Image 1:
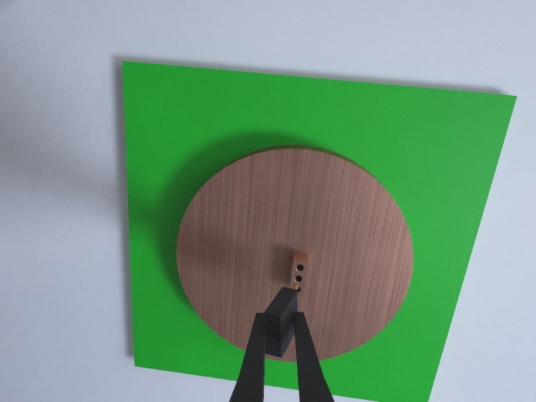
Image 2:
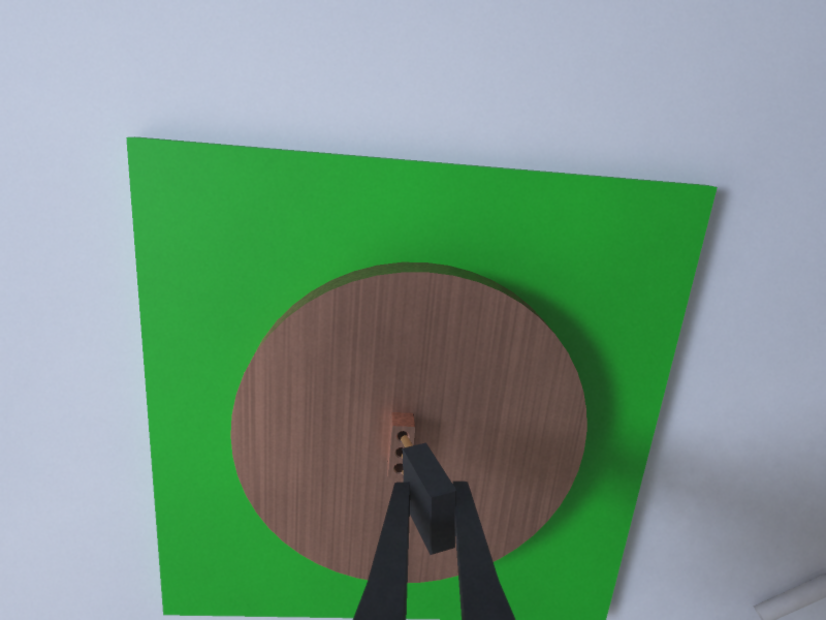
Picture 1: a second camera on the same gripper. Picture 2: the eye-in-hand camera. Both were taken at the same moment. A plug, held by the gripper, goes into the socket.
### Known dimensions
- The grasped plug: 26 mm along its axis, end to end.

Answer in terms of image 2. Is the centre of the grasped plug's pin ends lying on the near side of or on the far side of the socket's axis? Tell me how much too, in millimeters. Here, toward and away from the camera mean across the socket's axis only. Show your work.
Image 2: leading end at x=405, y=455, socket at x=401, y=452
Image 1: leading end at x=296, y=297, socket at x=298, y=278
Let g be the gap along the axis, d the offset away from image 2's camera, and s the offset to the right in image 2
s ≈ 0.9 mm
In image 2 it looks 0.7 mm out along the axis: 0.55 g + 0.83 d = 0.7
In image 1 it looks 7.3 mm out along the axis: 0.5 g - 0.86 d + 0.05 s = 7.3
Solving: g = 7.5 mm, d = -4.1 mm
So: 4.1 mm to the near side
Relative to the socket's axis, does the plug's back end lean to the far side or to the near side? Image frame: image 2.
far side
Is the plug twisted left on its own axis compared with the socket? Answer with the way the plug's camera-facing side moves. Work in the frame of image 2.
yes
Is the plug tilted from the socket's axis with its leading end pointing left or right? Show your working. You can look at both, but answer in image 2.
Leading end at x=405, y=455
20 mm back along its center line: x=433, y=506
If it were straight, that would be at x=409, y=506
The difference has a component of 24.7 px right
At about 4.45 px/mm, that's 24.7 / 4.45 = 5.6 mm
Its back end leans asin(5.6 / 20) = 16° that way, so its leading end points left
So: left
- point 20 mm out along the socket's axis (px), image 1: x=297, y=307
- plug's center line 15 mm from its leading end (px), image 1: x=283, y=318
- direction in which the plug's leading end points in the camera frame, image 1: [0.37, -0.25, 0.89]
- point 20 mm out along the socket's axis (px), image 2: x=404, y=500
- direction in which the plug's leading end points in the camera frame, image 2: [-0.34, -0.34, 0.88]
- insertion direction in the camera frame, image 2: [-0.06, -0.33, 0.94]
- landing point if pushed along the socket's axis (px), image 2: x=403, y=439
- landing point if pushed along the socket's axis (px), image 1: x=296, y=287
